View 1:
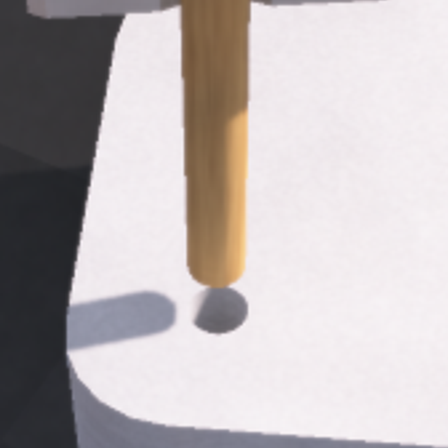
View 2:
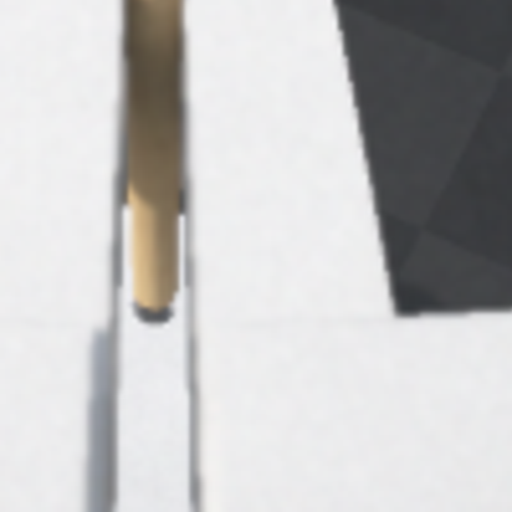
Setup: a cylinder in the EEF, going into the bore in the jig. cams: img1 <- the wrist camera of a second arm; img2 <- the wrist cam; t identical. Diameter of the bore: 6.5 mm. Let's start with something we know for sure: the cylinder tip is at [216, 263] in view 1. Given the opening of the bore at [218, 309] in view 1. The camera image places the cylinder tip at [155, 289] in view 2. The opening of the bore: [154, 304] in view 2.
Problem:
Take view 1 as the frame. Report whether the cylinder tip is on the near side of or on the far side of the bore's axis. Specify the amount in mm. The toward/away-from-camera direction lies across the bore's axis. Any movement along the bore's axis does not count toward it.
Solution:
Far side, 1 mm
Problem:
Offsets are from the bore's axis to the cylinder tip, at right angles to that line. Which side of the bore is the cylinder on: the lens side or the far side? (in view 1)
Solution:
the far side
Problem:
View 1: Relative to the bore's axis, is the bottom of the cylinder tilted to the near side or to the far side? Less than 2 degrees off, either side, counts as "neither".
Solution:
Far side
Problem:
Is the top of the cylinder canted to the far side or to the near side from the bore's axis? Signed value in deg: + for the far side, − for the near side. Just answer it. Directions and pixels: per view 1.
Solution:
-3.5
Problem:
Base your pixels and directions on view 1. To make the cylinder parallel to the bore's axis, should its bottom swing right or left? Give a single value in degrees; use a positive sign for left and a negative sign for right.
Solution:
-0.3
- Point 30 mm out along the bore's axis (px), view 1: [215, 113]
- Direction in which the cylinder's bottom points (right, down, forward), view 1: [0.05, 0.44, 0.90]
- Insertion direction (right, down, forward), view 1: [0.06, 0.50, 0.87]
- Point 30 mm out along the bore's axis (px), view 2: [154, 195]
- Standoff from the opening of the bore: 7 mm
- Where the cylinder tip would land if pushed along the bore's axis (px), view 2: [155, 310]
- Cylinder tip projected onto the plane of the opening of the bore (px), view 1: [216, 303]
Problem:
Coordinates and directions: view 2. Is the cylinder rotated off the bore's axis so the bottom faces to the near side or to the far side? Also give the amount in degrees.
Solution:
Near side, 3.5 degrees
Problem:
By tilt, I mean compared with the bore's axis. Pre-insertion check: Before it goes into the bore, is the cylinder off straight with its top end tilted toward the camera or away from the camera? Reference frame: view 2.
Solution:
Its top end is tilted 3.5° away from the camera.
